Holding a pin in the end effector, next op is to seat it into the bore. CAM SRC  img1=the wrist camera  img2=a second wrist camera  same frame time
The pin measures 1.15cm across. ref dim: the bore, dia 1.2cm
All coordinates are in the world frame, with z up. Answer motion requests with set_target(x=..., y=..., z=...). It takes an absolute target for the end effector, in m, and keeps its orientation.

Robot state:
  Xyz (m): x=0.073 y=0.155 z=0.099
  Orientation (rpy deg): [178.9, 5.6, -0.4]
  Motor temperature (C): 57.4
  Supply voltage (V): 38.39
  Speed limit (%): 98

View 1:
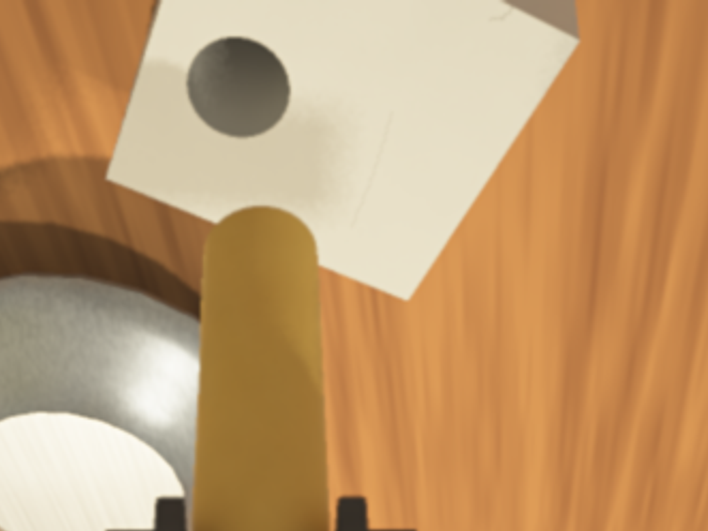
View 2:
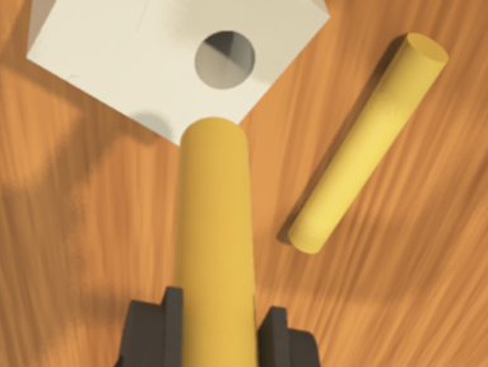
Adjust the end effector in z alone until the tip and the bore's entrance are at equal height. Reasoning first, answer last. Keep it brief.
Now at x=0.073 y=0.155 z=0.099
Move by x=0.000 y=0.000 z=-0.028
x: 0.073 + 0.000 = 0.073
y: 0.155 + 0.000 = 0.155
z: 0.099 - 0.028 = 0.071
So: set_target(x=0.073, y=0.155, z=0.071)
